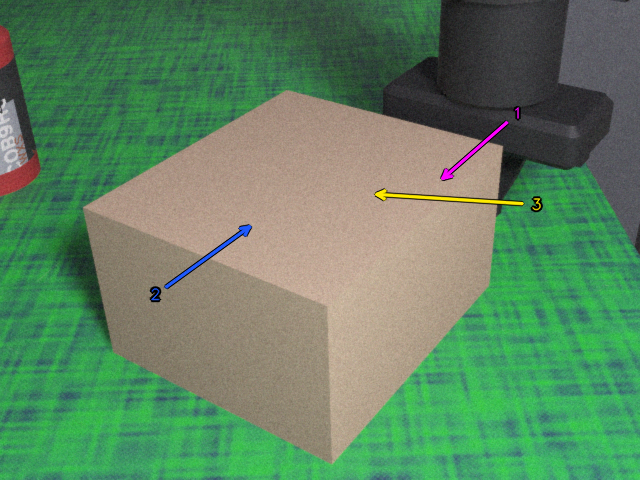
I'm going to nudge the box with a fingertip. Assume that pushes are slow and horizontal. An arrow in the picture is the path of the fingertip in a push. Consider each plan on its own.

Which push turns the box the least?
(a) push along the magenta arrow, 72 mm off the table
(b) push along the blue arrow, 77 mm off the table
(b)

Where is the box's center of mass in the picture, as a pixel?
(306, 250)
